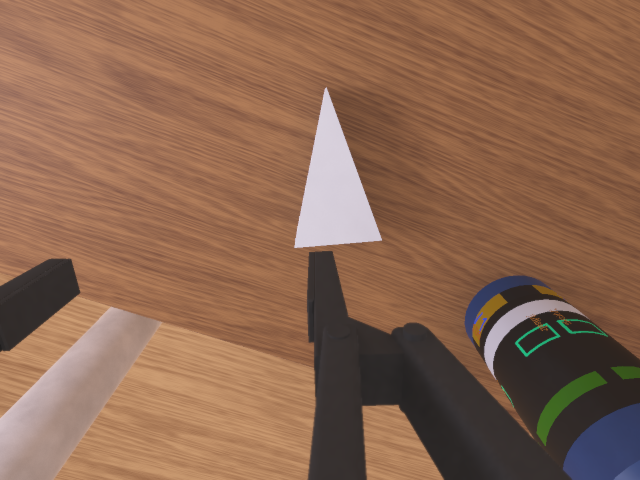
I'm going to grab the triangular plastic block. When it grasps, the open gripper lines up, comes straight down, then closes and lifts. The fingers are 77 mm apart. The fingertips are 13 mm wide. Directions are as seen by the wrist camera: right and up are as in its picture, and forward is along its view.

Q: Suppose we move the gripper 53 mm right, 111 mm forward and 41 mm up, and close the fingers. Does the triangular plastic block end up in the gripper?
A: Yes

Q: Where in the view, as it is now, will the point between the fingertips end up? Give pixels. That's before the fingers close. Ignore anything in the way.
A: [337, 191]
